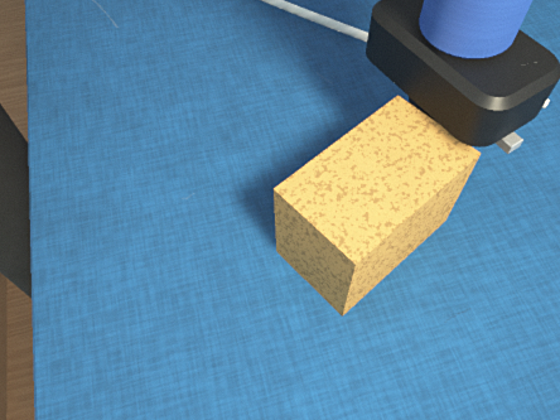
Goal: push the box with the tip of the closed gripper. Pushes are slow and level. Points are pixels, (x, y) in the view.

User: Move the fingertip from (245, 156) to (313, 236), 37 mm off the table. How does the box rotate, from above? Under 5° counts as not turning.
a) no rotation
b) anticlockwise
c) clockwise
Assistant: b
